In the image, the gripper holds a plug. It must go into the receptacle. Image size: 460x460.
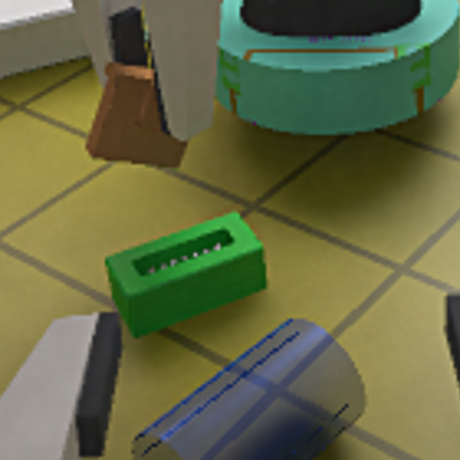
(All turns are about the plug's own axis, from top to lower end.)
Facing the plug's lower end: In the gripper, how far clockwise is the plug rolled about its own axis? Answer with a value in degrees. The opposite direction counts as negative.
-19
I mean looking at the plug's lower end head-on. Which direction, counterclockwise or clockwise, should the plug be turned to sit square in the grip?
clockwise
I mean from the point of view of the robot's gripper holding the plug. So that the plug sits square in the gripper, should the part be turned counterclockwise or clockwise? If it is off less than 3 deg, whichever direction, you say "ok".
counterclockwise
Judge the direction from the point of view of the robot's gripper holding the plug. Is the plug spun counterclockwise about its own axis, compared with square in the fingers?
no
